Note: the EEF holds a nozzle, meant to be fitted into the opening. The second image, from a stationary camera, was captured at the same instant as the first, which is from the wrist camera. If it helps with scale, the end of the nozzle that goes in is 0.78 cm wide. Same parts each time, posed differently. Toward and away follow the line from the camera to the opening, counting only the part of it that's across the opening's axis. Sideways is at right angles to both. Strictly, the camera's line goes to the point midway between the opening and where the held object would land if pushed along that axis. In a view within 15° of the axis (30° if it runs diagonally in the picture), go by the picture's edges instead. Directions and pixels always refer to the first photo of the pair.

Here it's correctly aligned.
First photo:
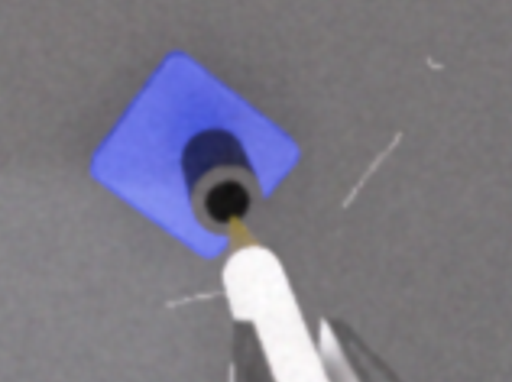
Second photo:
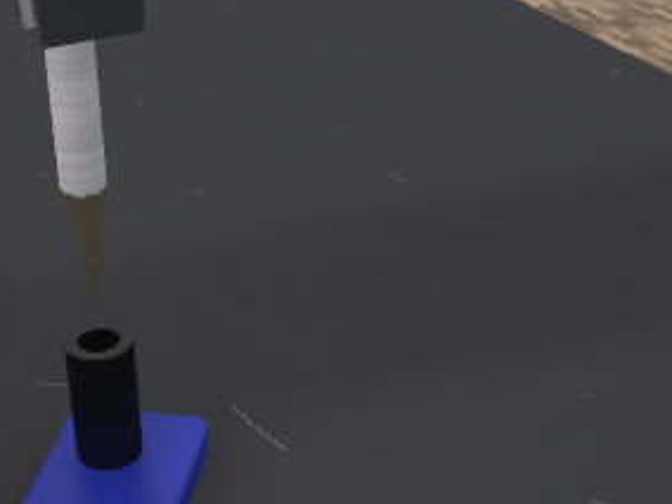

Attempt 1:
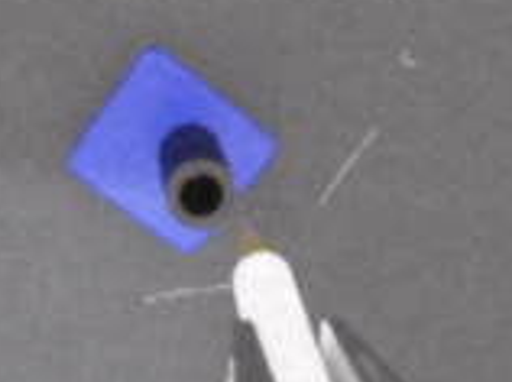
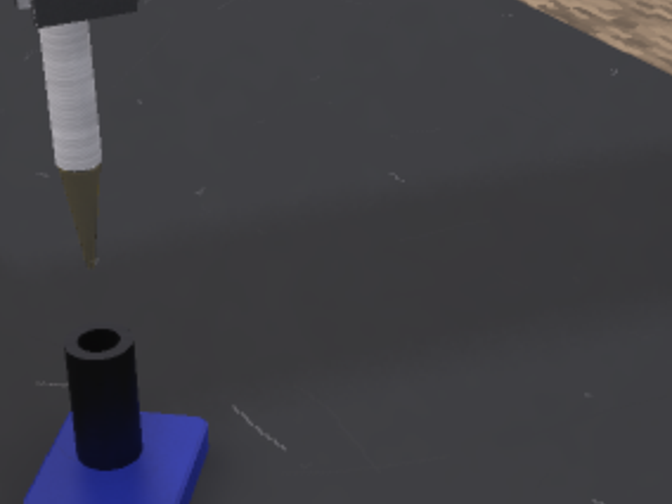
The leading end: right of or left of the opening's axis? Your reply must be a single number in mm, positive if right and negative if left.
6.0
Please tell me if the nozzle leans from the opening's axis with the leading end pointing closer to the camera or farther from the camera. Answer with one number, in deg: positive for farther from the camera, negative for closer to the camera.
2
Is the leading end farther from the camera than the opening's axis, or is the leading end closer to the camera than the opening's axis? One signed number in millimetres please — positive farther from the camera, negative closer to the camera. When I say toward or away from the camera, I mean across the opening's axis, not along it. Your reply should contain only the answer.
4.4
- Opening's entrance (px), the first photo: (200, 195)
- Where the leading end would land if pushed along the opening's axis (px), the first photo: (239, 206)

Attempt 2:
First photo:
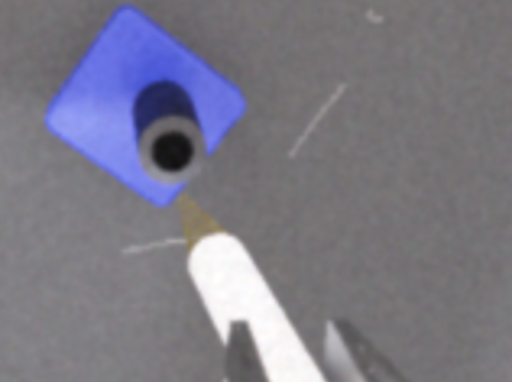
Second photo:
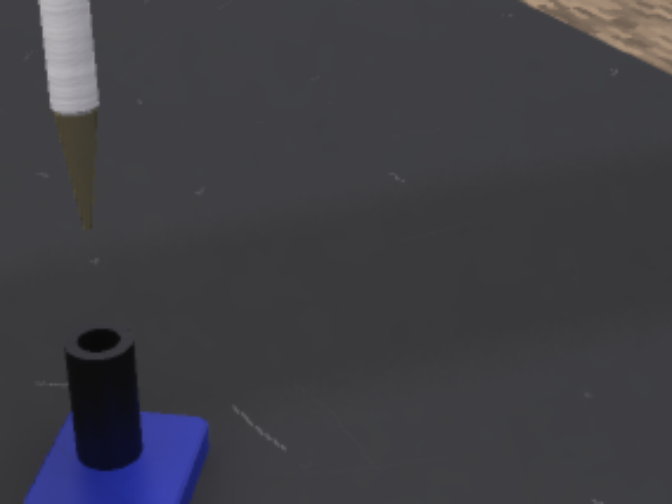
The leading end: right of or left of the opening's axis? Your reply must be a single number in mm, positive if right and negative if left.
0.0
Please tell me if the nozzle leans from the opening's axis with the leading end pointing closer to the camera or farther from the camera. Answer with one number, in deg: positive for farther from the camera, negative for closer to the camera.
-4
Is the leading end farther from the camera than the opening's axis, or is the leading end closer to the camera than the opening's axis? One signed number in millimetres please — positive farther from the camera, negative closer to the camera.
0.0
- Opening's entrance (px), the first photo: (172, 151)
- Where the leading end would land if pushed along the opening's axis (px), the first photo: (172, 151)
